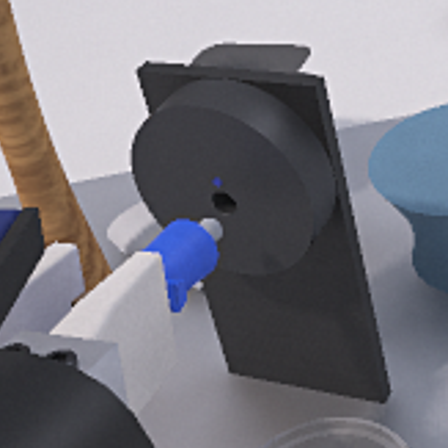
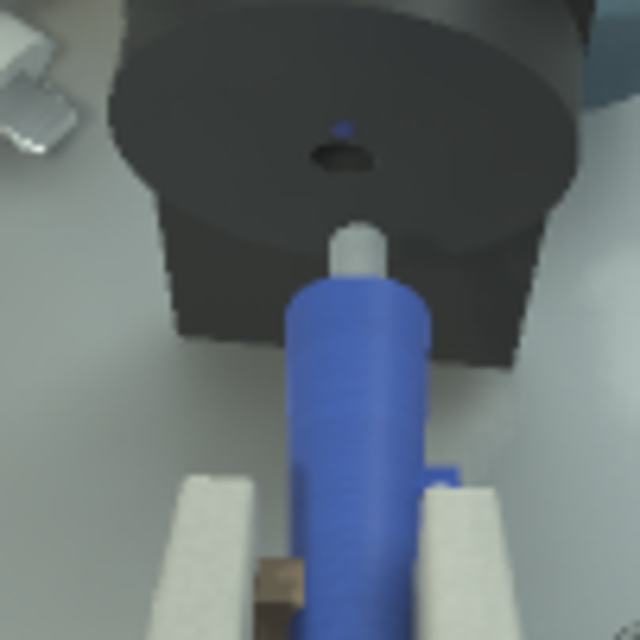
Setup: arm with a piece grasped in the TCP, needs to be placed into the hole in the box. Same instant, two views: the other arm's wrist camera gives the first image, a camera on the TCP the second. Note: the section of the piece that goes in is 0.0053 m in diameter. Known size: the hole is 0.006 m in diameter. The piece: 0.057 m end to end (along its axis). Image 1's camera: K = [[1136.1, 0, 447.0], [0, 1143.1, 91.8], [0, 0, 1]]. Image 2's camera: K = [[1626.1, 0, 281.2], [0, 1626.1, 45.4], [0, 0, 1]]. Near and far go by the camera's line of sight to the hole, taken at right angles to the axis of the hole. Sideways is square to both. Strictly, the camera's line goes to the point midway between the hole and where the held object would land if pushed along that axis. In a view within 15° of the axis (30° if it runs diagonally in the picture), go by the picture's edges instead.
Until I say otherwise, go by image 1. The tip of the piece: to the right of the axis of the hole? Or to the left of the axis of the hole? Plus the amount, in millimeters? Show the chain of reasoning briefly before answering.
Tip at (211, 228), hole at (224, 203)
Gap along the axis ≈ 9.1 mm
Pushed straight in, it lands at (232, 203)
Its miss has a component of 6.2 px right
Scale that way ≈ 4.58 px/mm
Offset = 6.2 / 4.58 = 1.4 mm
So: Right, 1.4 mm

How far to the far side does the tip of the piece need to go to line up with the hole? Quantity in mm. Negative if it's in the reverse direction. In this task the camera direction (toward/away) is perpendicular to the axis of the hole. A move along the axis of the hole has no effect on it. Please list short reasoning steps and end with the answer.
Image 1: tip at (211, 228), hole at (224, 203)
Image 2: tip at (359, 242), hole at (343, 161)
Let g be the gap along the axis, d the offset away from image 1's camera, and s the offset to the right in image 1
s ≈ 1.4 mm
In image 1 it looks 5.6 mm out along the axis: 0.76 g + 0.64 d = 5.6
In image 2 it looks 2.3 mm across the axis (right is positive): -0.65 d + 0.76 s = 2.3
Solving: g = 9.0 mm, d = -1.9 mm
So: 1.9

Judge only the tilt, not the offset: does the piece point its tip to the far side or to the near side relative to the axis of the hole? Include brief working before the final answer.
If it were straight, the piece would be seen about 51° from end-on
It's seen about 40° from end-on
Its tail end leans 51 - 40 = 11° to the near side, so its tip points to the far side
So: Far side
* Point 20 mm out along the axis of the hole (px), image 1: (175, 261)
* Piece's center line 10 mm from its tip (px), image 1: (188, 250)
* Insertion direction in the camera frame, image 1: [0.35, -0.52, 0.78]
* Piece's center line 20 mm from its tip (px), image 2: (356, 422)
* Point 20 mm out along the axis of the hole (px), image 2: (321, 349)
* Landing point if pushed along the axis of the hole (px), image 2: (367, 160)

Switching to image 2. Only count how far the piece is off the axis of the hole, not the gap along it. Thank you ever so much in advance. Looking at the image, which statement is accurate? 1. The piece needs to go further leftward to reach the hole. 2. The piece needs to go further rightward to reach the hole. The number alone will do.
1

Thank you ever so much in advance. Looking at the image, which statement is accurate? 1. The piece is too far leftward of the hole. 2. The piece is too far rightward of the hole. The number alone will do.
2
